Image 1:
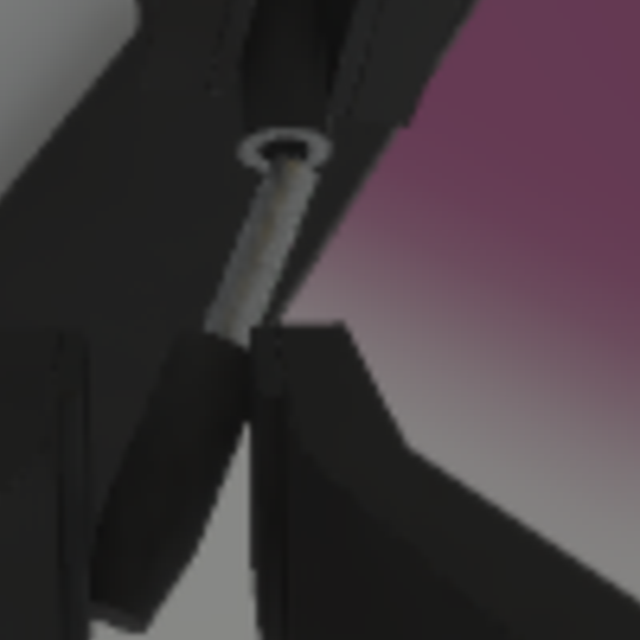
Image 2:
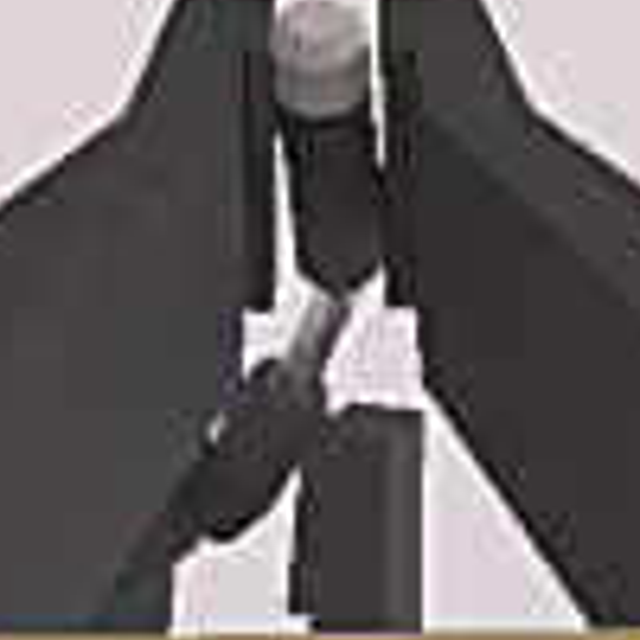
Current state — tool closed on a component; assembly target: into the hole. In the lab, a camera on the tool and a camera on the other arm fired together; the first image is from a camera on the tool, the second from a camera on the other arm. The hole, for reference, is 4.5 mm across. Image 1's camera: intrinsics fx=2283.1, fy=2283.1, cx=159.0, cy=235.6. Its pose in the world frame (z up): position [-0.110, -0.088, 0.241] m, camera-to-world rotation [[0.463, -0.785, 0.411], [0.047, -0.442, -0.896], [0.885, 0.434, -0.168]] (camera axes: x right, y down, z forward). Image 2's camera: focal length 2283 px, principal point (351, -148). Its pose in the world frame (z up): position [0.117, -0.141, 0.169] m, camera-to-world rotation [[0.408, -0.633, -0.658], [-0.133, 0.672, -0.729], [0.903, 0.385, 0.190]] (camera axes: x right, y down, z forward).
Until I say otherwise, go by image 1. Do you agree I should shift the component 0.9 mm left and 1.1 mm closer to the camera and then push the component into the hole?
No. That move goes the wrong way. Tilt the component's back end 21° right, pivoting on its tip. Shift the component 0.9 mm left and 1.1 mm farther from the camera. Then slide it straight in.
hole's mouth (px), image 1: (284, 150)
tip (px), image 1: (295, 165)
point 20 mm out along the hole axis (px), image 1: (291, 376)
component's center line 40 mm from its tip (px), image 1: (116, 612)
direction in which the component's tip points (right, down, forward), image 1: [0.35, -0.84, 0.42]
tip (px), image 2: (349, 281)
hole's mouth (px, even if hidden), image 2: (340, 253)
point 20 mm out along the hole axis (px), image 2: (355, 398)
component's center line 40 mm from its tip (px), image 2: (220, 516)
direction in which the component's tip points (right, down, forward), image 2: [0.30, -0.67, -0.68]
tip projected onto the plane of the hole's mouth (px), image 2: (347, 265)
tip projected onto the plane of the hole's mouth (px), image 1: (294, 143)
